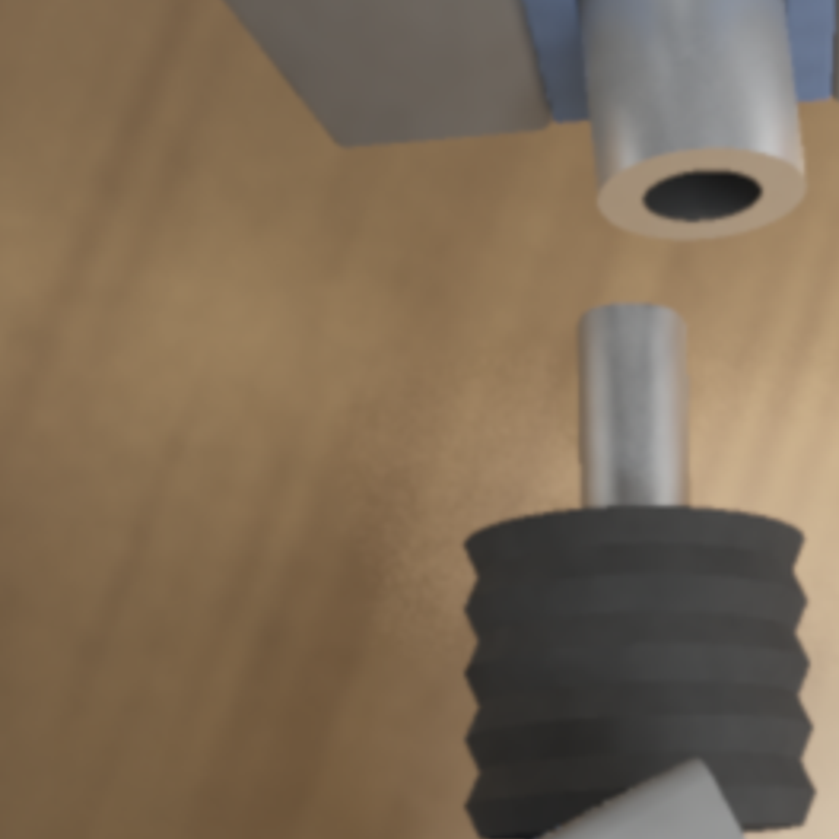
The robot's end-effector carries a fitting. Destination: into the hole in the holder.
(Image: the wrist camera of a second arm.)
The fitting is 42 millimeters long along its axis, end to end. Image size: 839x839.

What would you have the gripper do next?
Tilt the fitting's tail end 4 degrees right, pivoting on its tip. Shift the fitting 3.3 mm right and 1.0 mm closer to the camera. Then push it straight in.
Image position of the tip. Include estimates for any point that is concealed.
(631, 321)
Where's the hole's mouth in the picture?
(702, 196)
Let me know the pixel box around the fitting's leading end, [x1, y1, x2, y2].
[576, 301, 685, 339]
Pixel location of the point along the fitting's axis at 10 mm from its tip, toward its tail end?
(637, 569)
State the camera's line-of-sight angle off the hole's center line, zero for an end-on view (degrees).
65
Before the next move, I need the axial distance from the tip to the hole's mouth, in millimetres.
4.5
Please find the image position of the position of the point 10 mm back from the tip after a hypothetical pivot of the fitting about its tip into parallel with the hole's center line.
(655, 567)
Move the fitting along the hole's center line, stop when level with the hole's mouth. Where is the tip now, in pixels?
(620, 214)
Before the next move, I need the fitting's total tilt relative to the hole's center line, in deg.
4
